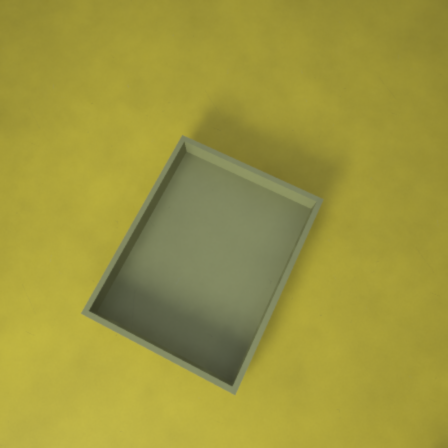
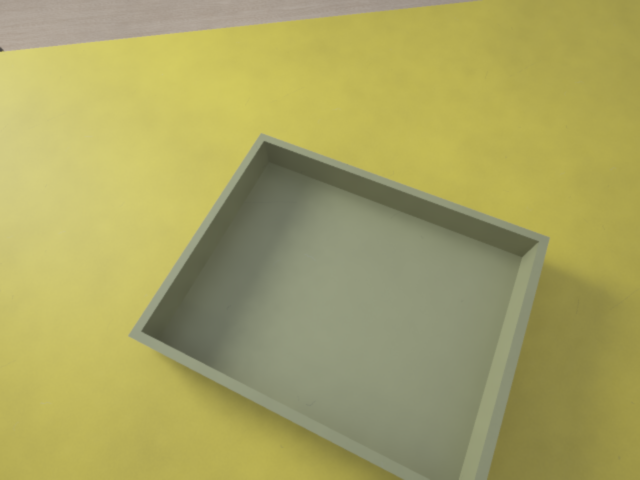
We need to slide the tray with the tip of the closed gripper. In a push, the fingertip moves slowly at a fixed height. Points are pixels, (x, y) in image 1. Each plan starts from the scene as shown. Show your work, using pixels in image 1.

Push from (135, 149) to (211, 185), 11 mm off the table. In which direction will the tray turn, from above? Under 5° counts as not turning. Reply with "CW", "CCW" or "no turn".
Center of mass: (207, 257)
Looking along the push, its line passes 52 mm left of the center of mass.
Pushing on the left turns it clockwise.
Answer: CW

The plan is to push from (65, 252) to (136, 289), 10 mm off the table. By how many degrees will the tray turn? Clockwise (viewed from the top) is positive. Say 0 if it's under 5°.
Center of mass: (207, 257)
Looking along the push, its line passes 45 mm right of the center of mass.
Pushing on the right turns it counterclockwise.
Answer: -13
